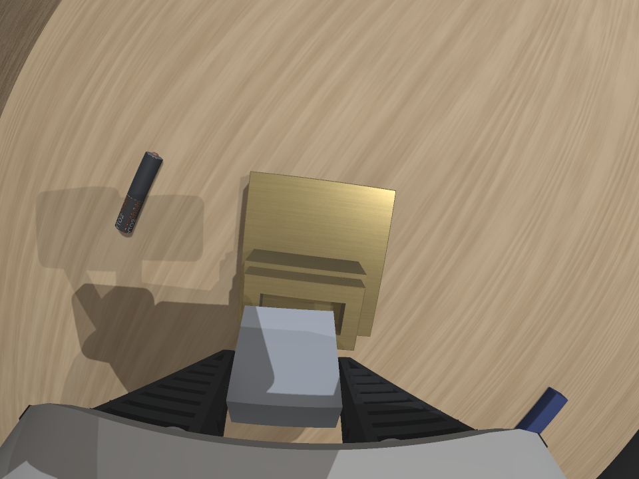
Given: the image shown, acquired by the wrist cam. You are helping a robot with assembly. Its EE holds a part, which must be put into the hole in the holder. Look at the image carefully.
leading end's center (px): [288, 321]
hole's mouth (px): [301, 315]
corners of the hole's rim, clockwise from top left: [260, 293], [345, 303], [340, 335], [257, 326]
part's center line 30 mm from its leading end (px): [284, 393]
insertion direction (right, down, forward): [-0.03, -0.18, 0.98]
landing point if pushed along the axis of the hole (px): [288, 318]
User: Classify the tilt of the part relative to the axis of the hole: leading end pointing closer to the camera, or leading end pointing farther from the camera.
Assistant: closer
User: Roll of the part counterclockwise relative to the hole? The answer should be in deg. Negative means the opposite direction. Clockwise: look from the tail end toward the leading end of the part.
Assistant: 2
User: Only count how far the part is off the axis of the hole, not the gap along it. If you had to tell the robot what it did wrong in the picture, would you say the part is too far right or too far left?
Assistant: I'd say it's too far left.
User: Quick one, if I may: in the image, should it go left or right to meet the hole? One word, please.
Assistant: right
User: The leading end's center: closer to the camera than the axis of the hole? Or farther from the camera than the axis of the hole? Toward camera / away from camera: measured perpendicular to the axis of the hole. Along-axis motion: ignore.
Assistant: farther
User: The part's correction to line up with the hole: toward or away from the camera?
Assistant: Toward
